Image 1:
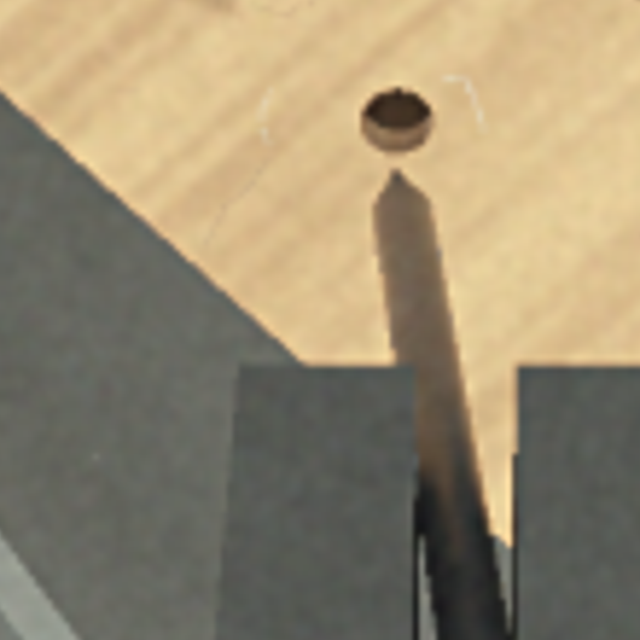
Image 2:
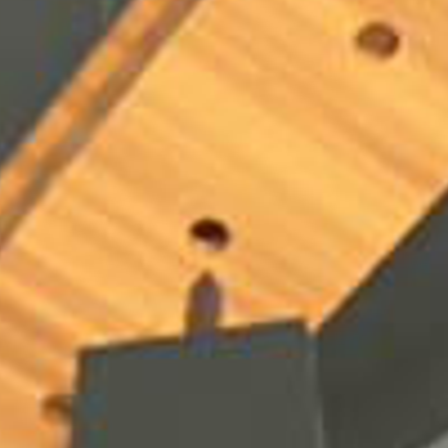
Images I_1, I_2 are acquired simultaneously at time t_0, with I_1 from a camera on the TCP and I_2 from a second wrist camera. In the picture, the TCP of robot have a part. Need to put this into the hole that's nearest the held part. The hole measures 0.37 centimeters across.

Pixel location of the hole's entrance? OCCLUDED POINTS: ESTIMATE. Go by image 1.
[396, 121]

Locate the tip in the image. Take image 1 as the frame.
[395, 173]

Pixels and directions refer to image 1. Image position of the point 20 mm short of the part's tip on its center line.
[428, 369]

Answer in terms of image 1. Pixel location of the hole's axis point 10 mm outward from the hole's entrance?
[394, 217]

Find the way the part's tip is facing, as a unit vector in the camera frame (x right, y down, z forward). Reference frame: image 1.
[-0.09, -0.35, 0.93]

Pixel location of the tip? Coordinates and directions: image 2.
[207, 271]

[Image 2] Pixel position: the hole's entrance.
[208, 237]

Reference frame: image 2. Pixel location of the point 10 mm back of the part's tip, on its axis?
[202, 327]

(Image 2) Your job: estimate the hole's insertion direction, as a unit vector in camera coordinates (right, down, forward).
[0.01, -0.55, 0.84]

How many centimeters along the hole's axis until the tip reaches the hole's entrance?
0.57 cm

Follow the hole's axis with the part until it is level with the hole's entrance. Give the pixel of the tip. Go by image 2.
[207, 237]

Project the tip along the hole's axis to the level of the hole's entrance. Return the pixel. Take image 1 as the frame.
[396, 119]

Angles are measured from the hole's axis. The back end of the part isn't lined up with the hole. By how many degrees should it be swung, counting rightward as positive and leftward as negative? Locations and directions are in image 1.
-5°

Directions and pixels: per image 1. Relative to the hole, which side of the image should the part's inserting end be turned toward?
Right

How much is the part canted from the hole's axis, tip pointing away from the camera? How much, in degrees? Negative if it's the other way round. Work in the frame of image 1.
+2

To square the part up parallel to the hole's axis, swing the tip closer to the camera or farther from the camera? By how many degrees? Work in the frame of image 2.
5° closer

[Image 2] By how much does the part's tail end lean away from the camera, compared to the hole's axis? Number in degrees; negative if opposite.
-5
